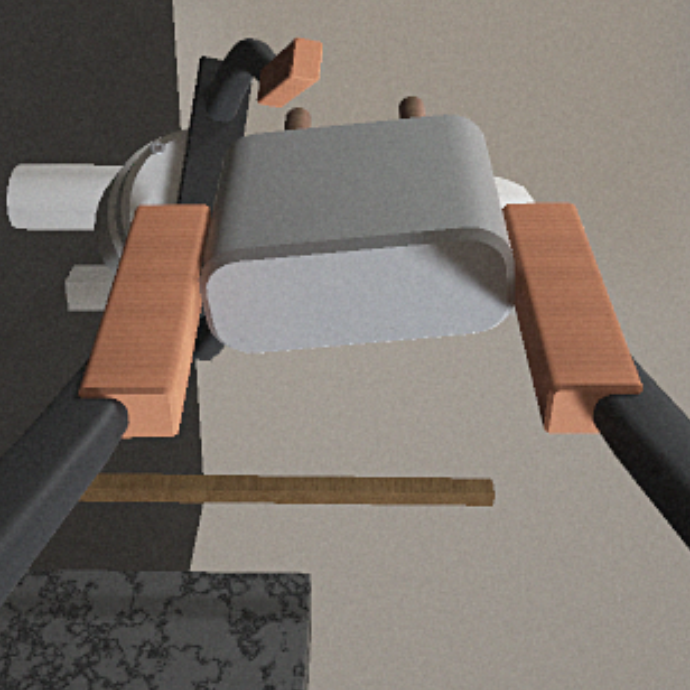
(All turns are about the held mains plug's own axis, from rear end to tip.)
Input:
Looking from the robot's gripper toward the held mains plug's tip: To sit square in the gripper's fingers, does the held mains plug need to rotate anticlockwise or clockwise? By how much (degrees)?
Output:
clockwise, 7°

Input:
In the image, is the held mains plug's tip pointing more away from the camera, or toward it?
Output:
away

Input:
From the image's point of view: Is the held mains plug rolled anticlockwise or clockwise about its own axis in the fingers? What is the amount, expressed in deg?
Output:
anticlockwise, 7°
